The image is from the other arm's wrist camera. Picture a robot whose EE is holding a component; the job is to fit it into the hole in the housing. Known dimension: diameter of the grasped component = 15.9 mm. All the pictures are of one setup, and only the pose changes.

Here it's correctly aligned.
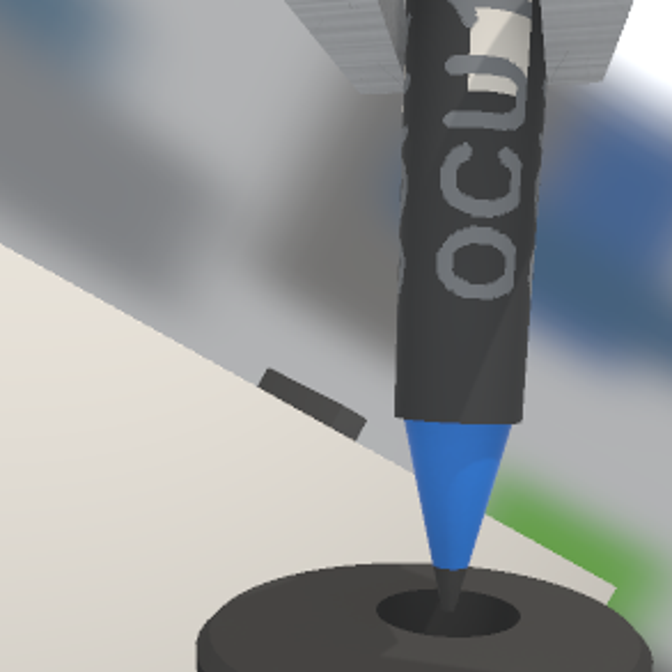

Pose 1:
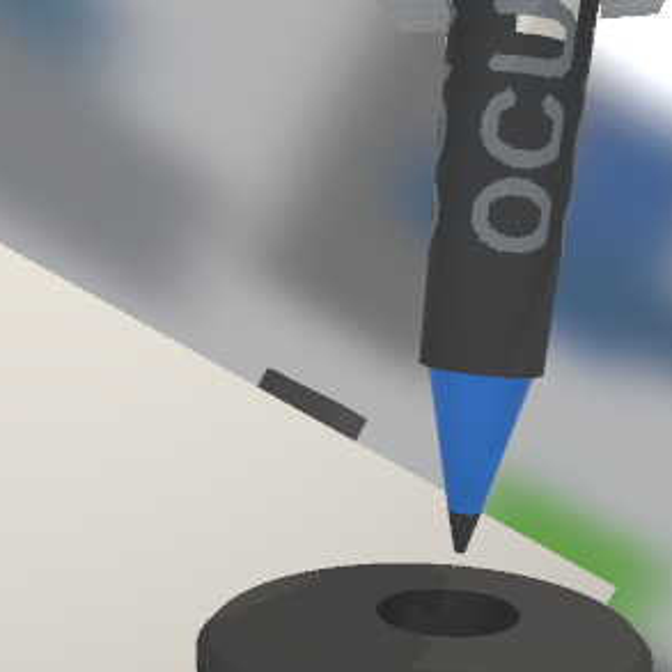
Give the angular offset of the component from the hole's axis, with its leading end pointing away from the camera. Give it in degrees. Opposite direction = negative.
7

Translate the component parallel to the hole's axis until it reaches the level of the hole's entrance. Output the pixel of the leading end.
(457, 596)

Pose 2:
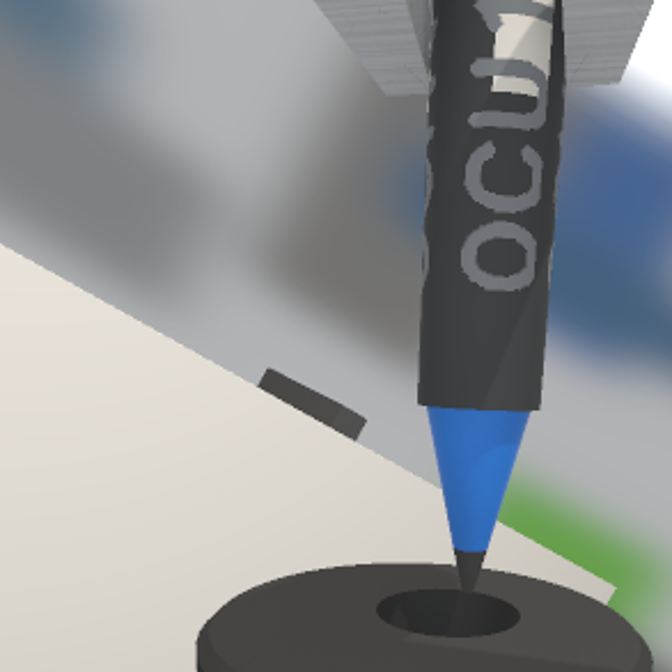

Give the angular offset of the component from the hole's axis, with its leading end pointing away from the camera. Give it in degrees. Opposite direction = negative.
0

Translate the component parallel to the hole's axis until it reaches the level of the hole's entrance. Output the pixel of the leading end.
(467, 601)

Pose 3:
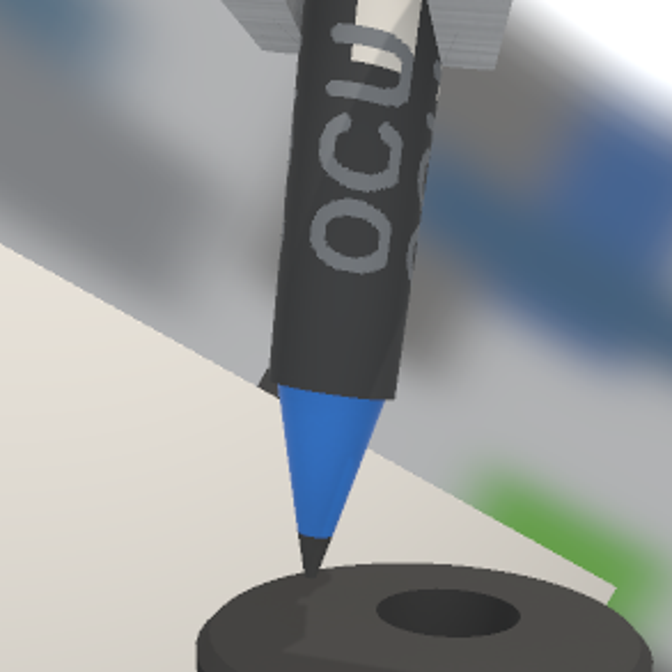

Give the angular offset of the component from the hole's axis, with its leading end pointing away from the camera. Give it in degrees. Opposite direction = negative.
2

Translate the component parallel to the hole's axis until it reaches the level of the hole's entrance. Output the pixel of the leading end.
(310, 598)

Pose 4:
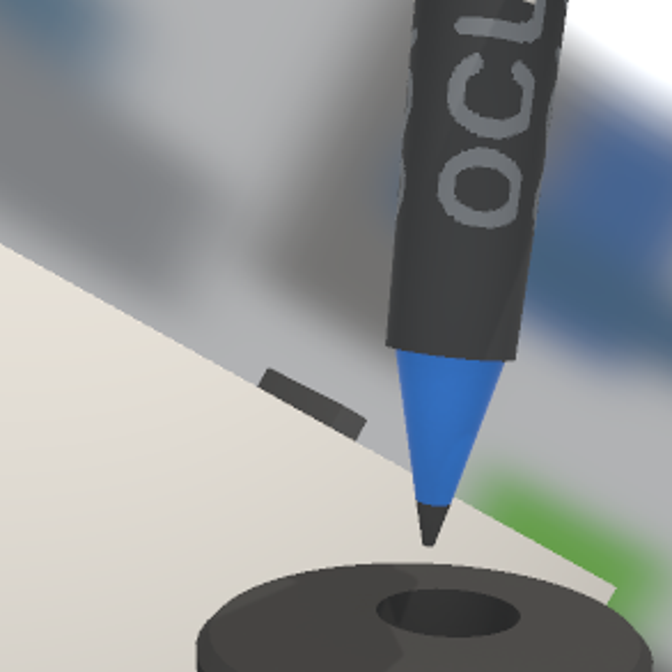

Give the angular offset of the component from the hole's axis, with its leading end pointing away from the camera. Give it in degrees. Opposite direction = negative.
6

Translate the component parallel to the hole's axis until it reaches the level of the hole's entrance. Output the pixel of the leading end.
(425, 603)

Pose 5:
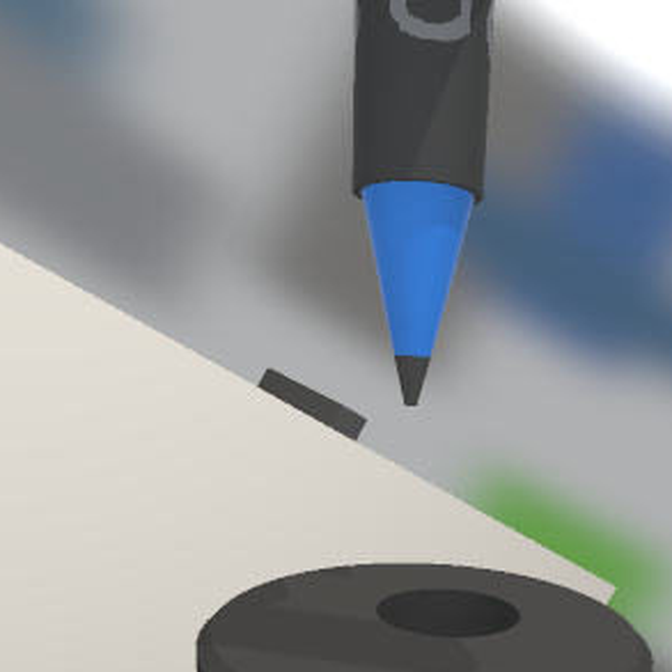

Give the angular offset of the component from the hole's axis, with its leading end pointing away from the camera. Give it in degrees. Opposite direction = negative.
0

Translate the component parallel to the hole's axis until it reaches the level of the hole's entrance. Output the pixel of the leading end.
(404, 597)

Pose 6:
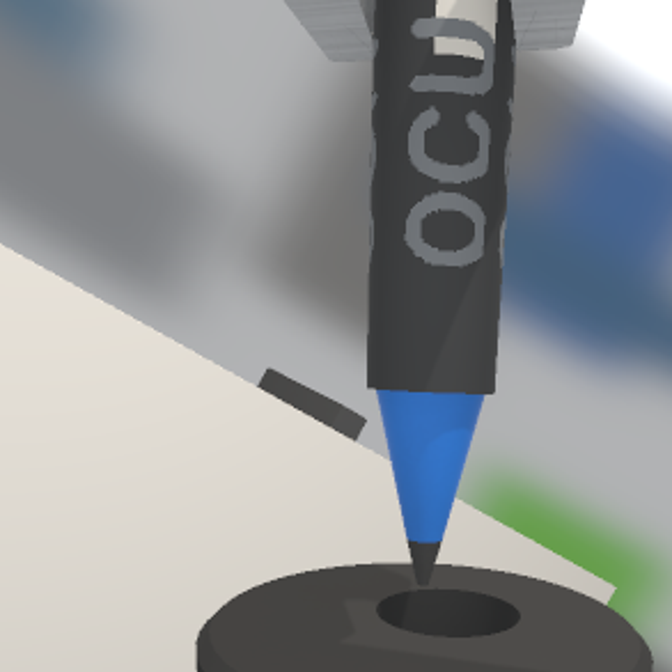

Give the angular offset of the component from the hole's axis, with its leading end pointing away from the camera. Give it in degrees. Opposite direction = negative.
0

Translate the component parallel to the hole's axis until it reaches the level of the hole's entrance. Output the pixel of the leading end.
(421, 608)

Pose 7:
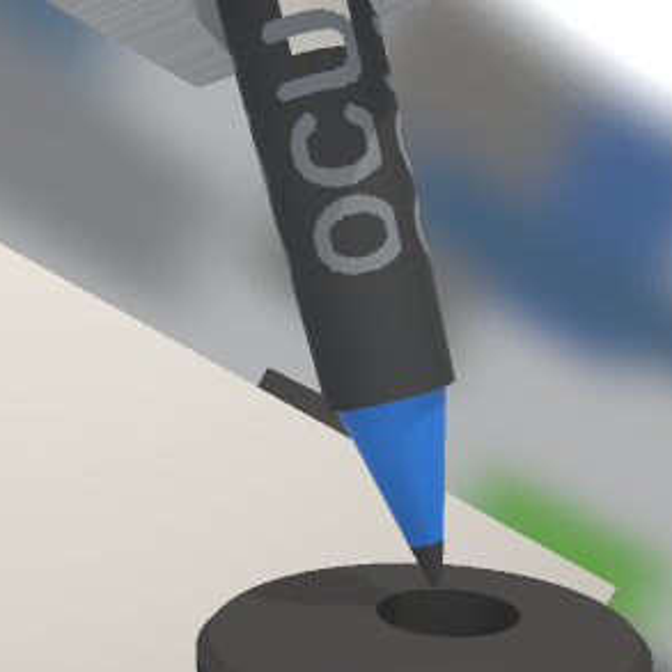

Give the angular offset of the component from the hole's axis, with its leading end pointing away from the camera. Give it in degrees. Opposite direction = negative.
5

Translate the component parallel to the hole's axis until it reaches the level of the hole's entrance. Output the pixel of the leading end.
(435, 611)
